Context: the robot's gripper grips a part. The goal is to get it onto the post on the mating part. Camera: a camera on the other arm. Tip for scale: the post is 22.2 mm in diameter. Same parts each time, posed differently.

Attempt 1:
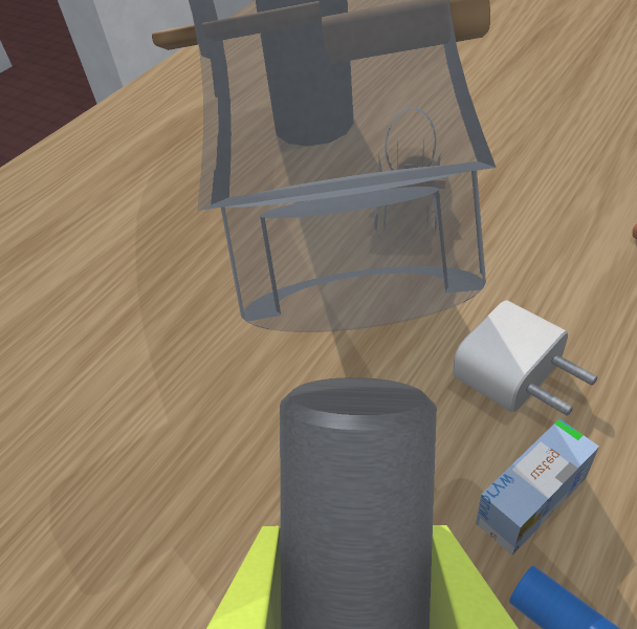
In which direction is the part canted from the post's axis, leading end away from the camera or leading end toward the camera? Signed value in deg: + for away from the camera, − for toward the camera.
7

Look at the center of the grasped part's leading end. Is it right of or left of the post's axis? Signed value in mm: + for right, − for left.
0

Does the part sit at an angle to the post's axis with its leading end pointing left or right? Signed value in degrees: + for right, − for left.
8

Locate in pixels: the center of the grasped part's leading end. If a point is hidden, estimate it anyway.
x=360, y=294

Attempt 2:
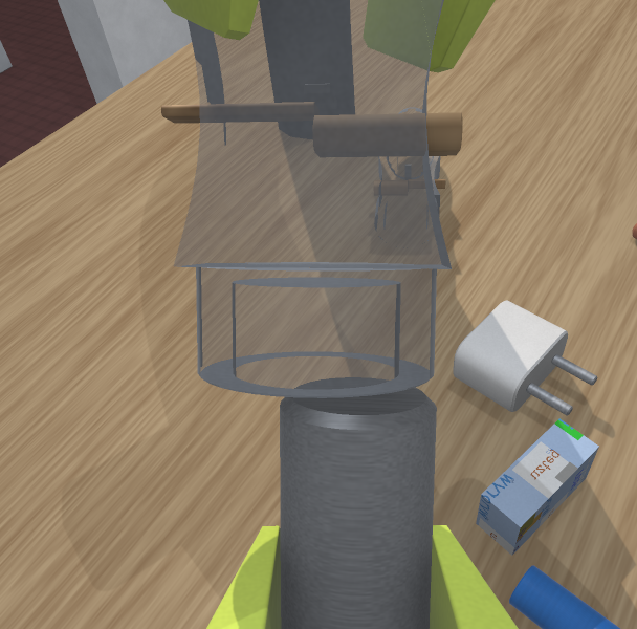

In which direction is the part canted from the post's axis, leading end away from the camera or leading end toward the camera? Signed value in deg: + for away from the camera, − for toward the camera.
-3

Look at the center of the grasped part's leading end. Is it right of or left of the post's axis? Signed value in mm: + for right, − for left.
-6

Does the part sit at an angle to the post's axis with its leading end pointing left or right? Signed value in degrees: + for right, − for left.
0

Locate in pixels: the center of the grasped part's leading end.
x=315, y=370

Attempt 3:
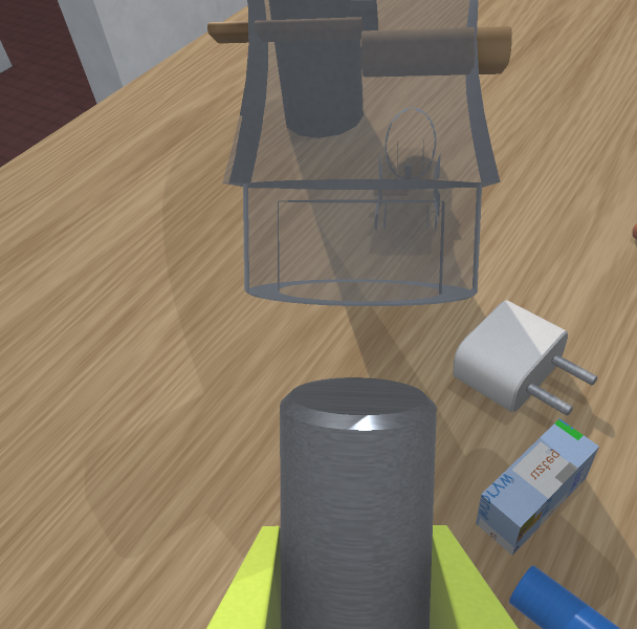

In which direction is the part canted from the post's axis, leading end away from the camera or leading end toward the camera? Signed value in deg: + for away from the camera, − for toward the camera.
0

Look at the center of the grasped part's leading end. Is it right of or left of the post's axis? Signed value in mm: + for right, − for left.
0

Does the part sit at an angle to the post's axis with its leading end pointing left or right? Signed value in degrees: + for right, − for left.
0

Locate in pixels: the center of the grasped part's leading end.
x=359, y=290

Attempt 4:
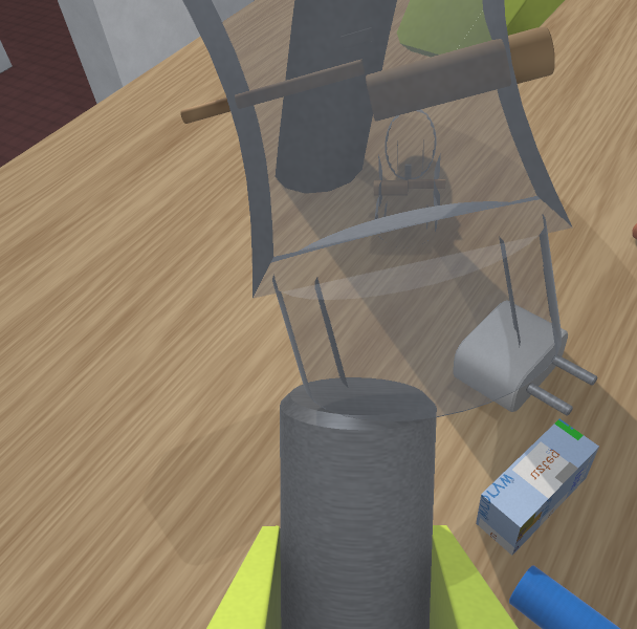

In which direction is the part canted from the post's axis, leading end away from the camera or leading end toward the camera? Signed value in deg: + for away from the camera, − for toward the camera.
14

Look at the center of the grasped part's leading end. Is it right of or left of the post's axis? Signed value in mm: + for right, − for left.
9

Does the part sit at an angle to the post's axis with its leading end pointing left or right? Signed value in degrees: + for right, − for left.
13

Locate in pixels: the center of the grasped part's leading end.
x=426, y=352

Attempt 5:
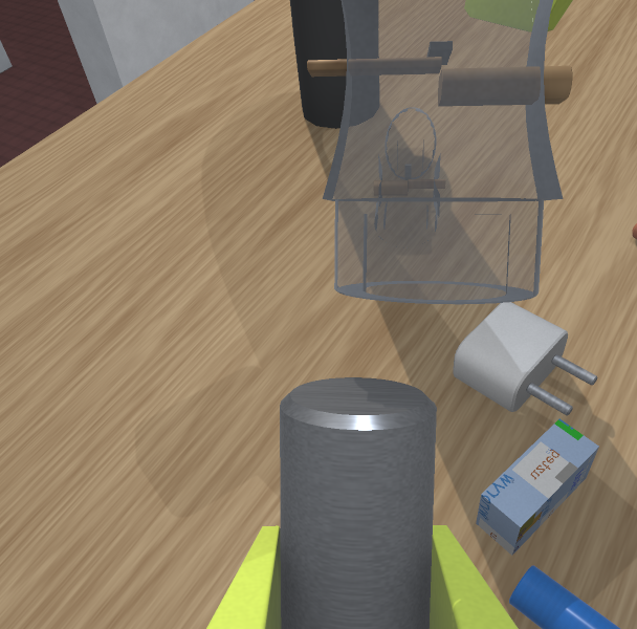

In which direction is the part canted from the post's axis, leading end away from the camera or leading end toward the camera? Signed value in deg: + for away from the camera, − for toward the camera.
0

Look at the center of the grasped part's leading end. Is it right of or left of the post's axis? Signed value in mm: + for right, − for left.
11

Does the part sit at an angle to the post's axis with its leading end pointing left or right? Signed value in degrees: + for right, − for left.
0

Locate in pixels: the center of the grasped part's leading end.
x=433, y=290

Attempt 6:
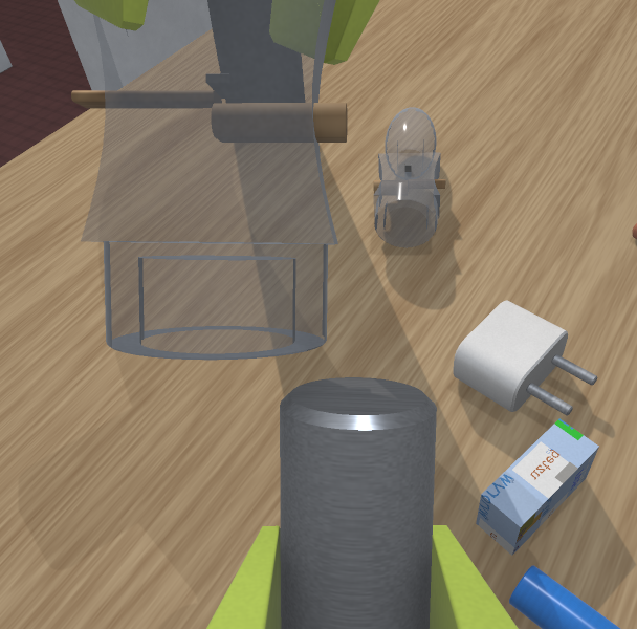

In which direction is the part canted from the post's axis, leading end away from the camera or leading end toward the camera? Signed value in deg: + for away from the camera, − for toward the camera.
-2

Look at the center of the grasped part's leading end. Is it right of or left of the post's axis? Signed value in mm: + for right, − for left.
-20

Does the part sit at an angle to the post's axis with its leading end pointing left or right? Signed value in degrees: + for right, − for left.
-1

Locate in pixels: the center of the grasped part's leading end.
x=219, y=340

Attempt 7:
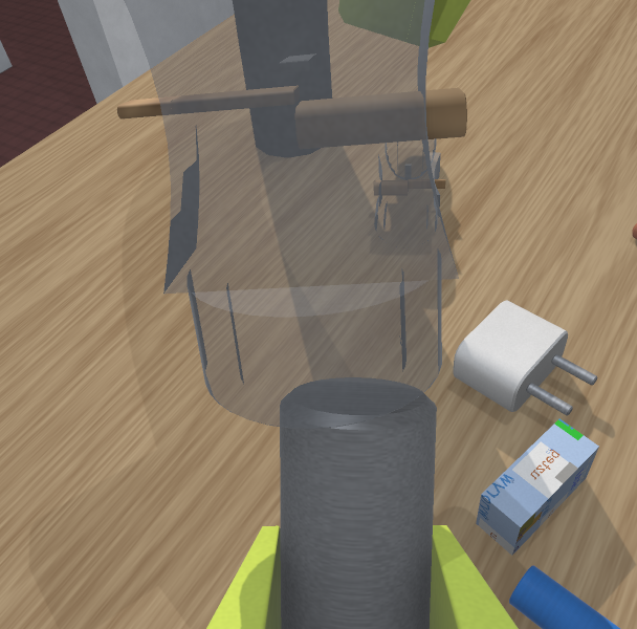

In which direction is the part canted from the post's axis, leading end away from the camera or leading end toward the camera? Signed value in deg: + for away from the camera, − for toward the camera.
17

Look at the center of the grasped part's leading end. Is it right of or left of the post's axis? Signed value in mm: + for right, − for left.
-5

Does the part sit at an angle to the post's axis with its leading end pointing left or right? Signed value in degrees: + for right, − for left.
5

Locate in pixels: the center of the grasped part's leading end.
x=322, y=360

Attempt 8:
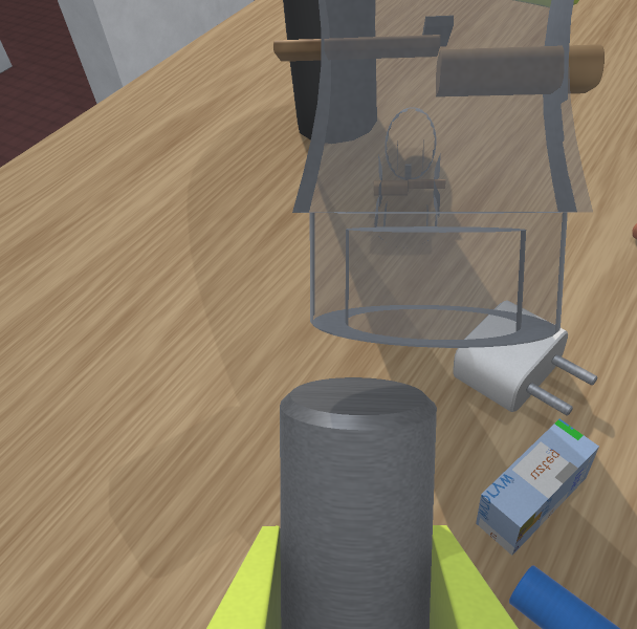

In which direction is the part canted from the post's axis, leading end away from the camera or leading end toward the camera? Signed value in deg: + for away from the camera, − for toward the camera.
1

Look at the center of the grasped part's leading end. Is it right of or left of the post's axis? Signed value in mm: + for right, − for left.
10

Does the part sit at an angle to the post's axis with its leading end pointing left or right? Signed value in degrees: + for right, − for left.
0

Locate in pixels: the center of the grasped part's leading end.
x=431, y=322
